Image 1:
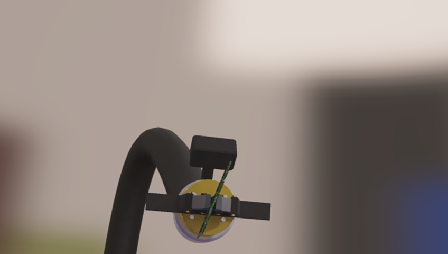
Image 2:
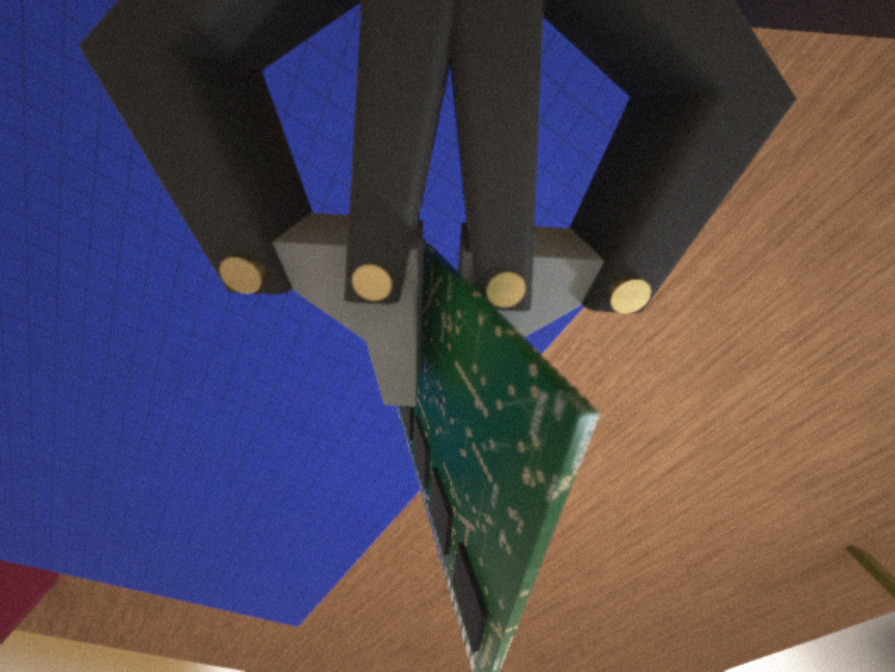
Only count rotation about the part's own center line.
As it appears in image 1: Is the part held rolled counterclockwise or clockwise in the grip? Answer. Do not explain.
clockwise
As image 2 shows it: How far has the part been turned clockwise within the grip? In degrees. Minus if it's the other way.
-18.3
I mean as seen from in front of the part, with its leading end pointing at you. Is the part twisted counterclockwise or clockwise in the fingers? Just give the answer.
clockwise
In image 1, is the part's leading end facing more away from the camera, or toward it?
toward
